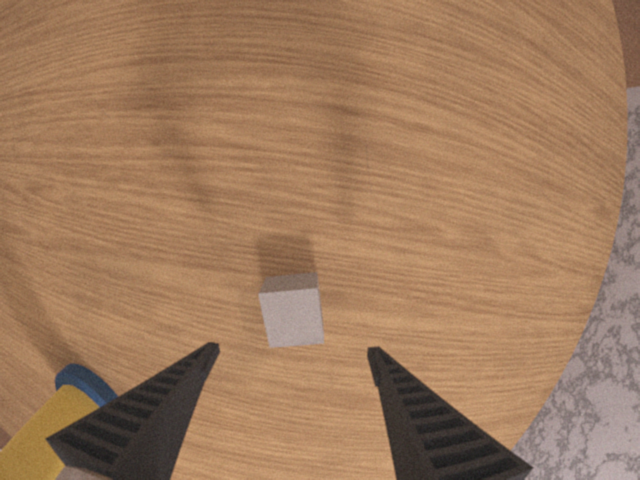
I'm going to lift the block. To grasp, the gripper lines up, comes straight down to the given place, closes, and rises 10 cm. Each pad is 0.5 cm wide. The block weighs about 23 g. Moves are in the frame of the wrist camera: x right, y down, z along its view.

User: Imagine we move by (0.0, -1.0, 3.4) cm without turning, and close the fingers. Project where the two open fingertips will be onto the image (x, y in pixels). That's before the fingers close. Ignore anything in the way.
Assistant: (238, 310) and (357, 312)

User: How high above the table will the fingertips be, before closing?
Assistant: 1.8 cm

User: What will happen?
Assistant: It's held firmly, and lifts cleanly.

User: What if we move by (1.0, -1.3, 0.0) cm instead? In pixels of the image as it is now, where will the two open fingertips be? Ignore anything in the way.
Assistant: (238, 320) and (389, 322)

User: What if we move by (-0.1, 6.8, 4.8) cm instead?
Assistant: (251, 412) and (349, 414)

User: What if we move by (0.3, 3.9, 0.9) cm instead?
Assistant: (238, 407) and (365, 410)

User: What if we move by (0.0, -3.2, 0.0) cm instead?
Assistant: (215, 278) and (369, 281)

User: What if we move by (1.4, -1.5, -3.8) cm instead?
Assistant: (219, 348) and (430, 348)
